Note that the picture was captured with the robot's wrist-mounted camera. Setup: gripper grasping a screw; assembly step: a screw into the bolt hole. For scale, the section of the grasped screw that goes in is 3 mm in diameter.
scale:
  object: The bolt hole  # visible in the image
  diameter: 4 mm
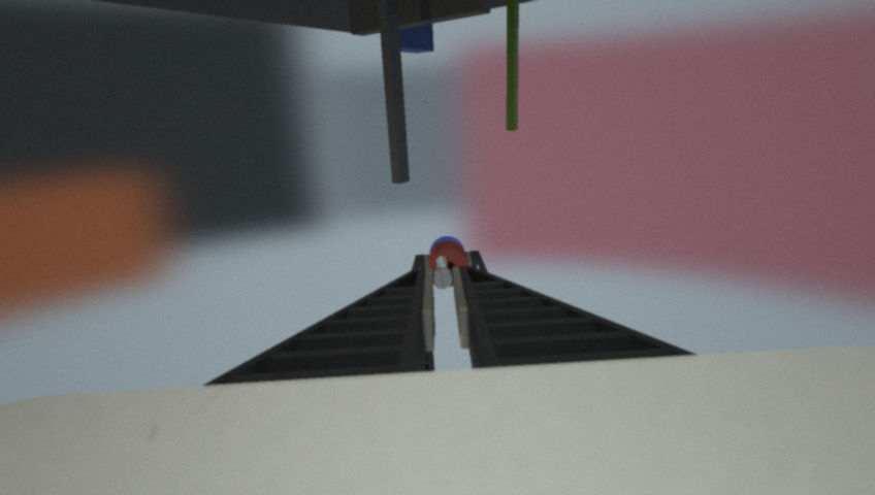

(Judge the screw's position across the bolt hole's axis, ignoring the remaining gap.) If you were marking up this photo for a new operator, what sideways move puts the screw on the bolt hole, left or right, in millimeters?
Right, 3 mm
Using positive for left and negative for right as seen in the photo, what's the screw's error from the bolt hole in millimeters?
+3 mm
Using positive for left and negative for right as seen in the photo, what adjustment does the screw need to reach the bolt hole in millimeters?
-3 mm
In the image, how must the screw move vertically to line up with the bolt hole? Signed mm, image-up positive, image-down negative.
-5 mm
